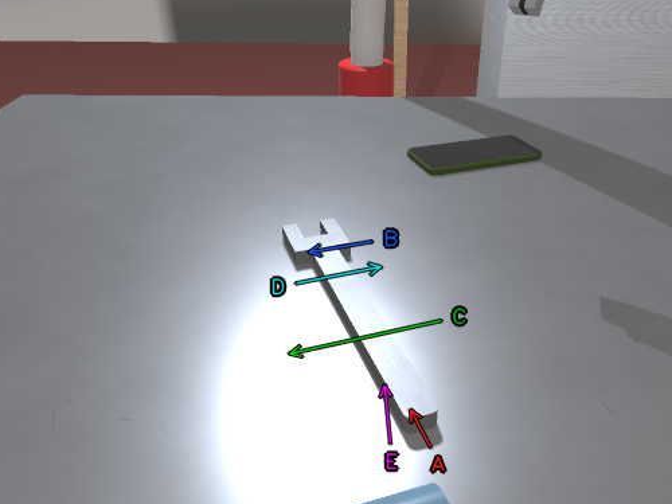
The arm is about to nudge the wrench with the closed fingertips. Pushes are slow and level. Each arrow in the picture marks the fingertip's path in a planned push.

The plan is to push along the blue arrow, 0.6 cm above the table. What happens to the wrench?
It slides, and turns counterclockwise by about 15° (seen from above).
